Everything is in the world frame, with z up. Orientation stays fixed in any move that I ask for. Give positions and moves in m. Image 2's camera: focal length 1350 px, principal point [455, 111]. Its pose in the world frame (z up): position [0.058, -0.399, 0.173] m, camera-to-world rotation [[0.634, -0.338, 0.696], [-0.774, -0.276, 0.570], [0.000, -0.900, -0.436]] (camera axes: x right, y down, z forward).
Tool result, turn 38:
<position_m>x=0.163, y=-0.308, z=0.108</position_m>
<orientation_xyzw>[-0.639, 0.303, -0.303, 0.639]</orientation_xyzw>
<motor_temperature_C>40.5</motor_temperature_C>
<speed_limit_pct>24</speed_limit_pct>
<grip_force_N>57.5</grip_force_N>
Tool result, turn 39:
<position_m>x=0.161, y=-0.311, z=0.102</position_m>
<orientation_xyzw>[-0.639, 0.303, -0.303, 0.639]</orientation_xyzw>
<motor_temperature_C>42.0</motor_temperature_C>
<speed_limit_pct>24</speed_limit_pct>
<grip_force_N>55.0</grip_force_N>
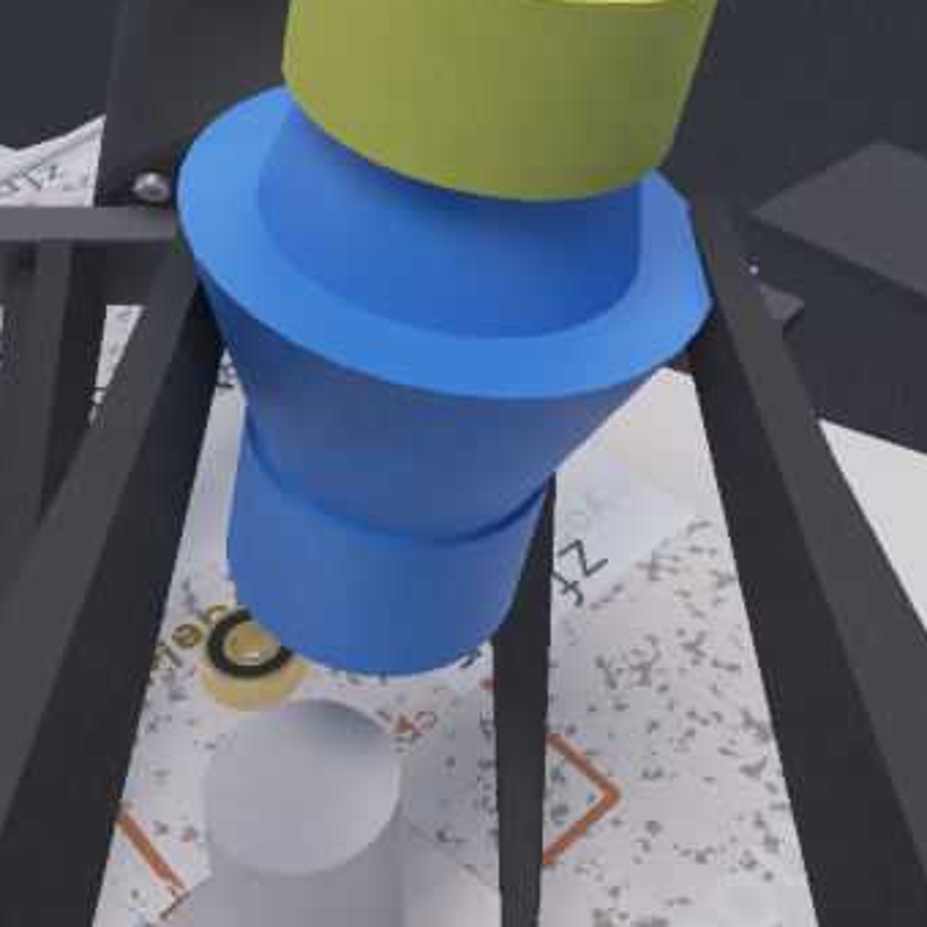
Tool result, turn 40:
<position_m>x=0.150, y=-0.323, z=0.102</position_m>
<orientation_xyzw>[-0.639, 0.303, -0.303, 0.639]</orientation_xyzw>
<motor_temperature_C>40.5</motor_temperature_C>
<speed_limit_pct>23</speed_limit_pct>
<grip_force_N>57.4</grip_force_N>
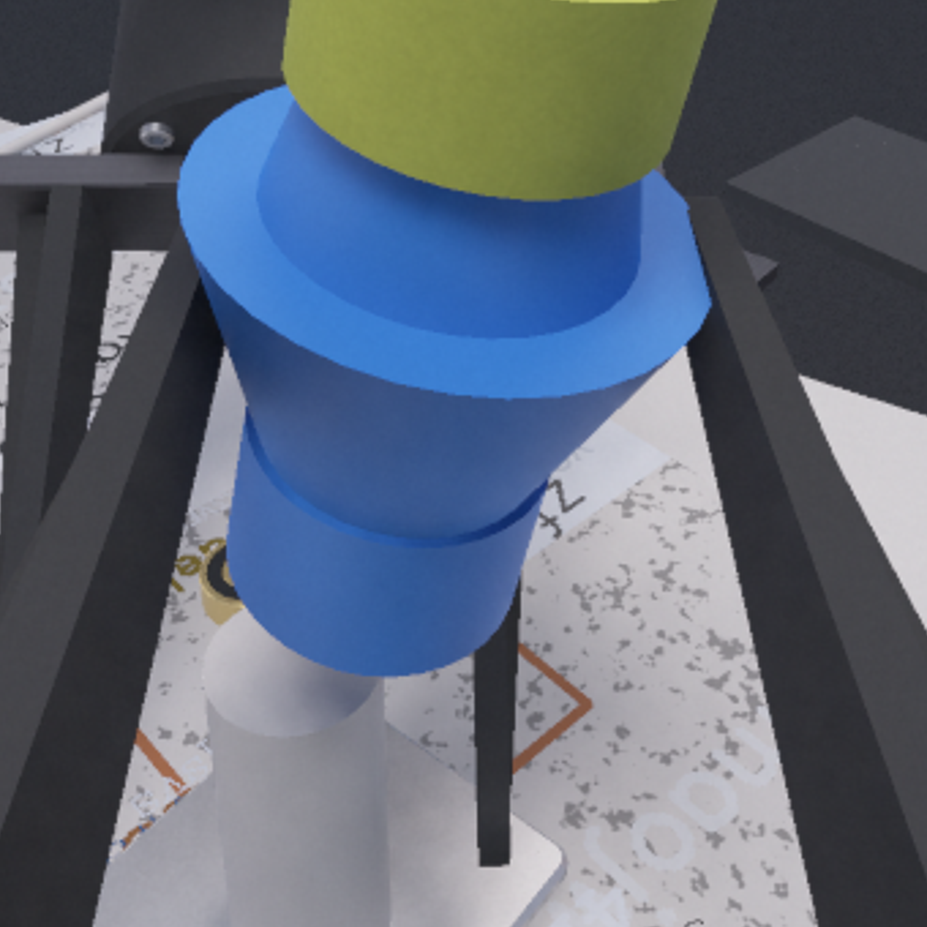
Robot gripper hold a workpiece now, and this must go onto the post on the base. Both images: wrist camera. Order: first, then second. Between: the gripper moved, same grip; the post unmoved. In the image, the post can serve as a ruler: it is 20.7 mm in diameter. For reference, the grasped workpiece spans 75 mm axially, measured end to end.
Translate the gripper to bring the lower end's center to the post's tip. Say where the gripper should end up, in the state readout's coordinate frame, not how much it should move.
x=0.146, y=-0.314, z=0.083

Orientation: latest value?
[-0.639, 0.303, -0.303, 0.639]

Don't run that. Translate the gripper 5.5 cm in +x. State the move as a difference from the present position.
x=0.055, y=0.000, z=0.000

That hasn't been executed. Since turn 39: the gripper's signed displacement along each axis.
x=-0.011, y=-0.012, z=0.000
